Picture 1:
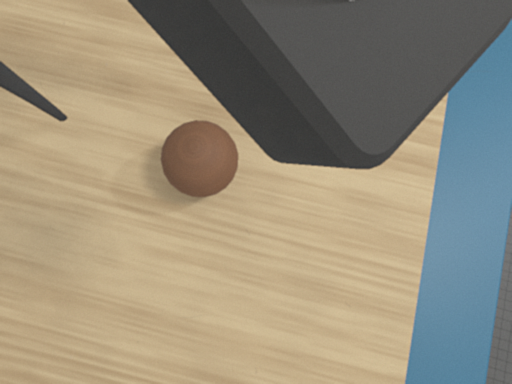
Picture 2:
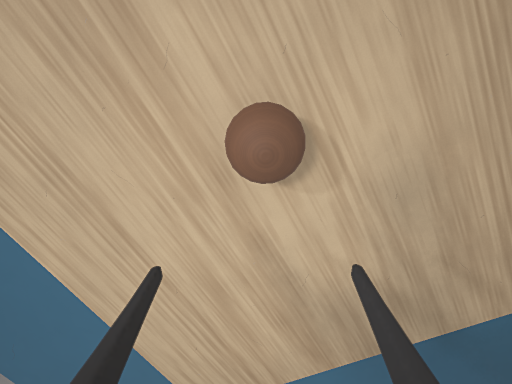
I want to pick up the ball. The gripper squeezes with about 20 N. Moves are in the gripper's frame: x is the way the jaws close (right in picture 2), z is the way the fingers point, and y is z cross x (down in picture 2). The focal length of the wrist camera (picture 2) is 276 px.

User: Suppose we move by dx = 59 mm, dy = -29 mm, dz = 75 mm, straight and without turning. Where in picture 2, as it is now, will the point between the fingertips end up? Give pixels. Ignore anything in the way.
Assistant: (357, 143)

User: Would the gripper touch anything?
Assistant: Yes
